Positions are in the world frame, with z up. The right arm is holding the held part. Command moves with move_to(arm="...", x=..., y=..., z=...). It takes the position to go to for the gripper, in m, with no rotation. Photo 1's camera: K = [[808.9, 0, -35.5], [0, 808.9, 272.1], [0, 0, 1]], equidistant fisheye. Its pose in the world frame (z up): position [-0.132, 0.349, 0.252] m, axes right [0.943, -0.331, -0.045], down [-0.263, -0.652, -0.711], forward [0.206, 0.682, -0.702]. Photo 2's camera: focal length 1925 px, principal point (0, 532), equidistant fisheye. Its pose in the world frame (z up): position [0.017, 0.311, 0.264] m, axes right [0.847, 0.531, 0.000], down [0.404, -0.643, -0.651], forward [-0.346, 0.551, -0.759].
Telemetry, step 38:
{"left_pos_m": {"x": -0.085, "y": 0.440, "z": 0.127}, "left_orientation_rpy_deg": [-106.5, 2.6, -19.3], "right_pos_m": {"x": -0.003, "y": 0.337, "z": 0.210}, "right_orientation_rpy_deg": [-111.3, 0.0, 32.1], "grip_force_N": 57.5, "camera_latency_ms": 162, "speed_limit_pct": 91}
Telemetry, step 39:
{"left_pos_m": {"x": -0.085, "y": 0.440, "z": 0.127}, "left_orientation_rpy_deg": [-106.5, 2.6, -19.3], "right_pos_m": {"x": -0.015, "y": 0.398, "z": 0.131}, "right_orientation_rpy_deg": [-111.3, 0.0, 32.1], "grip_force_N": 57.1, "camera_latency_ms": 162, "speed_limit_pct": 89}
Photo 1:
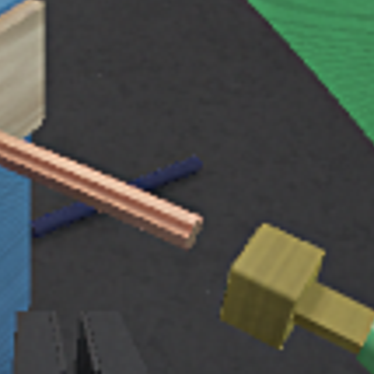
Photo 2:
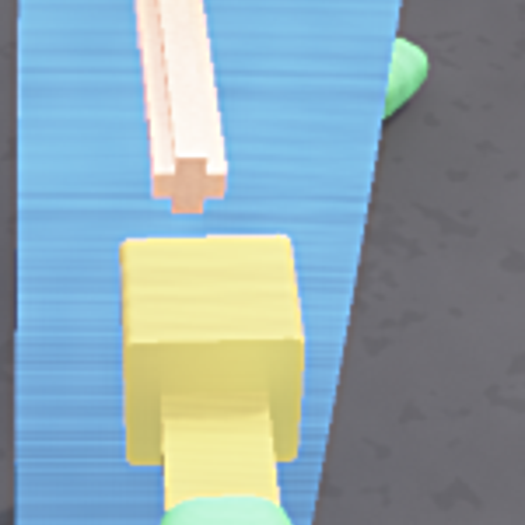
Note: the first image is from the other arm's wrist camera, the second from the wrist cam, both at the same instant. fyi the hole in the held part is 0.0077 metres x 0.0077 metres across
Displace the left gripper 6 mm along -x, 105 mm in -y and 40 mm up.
move_to(arm="left", x=-0.091, y=0.335, z=0.167)
